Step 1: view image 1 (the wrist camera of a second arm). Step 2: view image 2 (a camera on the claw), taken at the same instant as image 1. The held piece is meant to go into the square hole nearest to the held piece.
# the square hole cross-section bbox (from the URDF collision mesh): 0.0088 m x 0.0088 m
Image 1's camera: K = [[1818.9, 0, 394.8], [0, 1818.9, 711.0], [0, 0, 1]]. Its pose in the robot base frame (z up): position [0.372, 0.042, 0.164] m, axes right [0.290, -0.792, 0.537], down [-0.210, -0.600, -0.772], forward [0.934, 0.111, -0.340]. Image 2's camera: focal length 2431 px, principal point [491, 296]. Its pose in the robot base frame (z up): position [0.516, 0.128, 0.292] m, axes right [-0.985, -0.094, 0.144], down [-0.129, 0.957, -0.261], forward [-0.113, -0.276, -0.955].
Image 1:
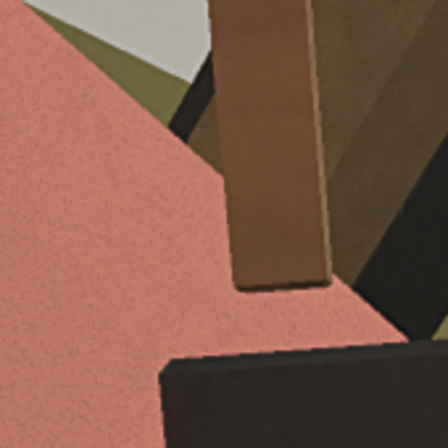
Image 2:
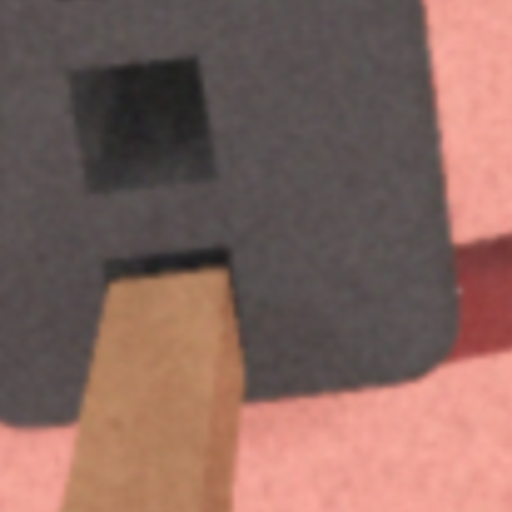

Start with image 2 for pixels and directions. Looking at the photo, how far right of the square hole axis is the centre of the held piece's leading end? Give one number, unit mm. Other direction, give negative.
0.4

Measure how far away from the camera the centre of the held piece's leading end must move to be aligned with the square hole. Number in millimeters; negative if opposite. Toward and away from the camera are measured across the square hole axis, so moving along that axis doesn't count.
1.1

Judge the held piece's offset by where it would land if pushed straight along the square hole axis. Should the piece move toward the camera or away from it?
away

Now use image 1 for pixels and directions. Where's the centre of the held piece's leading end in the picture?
[284, 289]

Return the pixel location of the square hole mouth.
[278, 351]

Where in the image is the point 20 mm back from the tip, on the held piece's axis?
[263, 36]

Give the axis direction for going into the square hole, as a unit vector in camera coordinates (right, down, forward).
[0.07, 0.98, 0.20]

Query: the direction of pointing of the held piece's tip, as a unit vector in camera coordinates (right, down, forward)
[0.07, 0.98, 0.20]

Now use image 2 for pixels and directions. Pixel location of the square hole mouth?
[174, 311]

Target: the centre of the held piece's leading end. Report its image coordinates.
[178, 326]

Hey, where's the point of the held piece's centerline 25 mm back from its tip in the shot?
[151, 504]

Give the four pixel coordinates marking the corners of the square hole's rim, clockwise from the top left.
[100, 260], [229, 245], [248, 362], [121, 377]

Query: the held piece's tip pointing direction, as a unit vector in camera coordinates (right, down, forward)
[-0.06, -0.39, 0.92]

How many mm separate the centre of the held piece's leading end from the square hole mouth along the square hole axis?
4.9 mm

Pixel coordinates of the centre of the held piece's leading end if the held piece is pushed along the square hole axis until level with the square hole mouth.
[182, 297]

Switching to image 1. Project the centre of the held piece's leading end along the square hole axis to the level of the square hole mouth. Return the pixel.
[289, 350]

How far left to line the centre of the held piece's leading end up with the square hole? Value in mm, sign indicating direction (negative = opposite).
0.9

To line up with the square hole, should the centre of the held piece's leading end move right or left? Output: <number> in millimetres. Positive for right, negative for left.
-0.9
